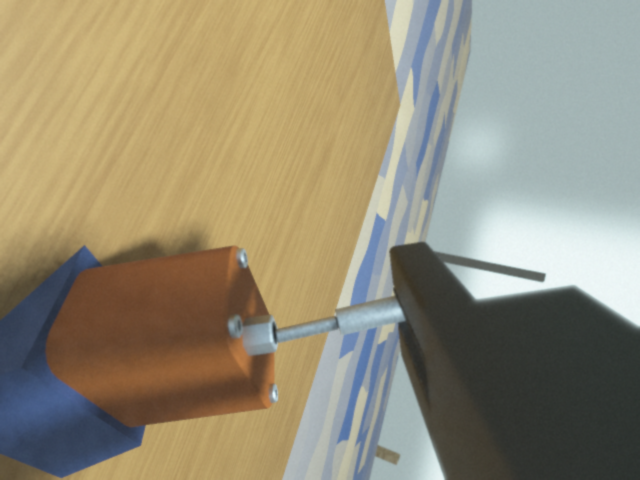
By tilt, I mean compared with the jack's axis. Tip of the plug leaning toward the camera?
Yes
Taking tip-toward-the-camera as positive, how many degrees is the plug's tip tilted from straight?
4 degrees
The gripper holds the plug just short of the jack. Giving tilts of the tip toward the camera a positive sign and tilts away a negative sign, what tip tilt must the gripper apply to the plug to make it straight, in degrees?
-4°
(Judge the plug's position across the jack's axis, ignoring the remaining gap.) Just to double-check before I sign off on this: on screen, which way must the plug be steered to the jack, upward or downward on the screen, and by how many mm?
Upward, 1.1 mm
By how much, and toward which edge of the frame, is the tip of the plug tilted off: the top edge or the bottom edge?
4° toward the bottom edge
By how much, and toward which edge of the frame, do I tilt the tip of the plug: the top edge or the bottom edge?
4° toward the top edge
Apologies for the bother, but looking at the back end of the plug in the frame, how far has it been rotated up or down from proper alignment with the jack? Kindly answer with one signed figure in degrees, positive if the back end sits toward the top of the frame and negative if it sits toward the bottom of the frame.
+4°
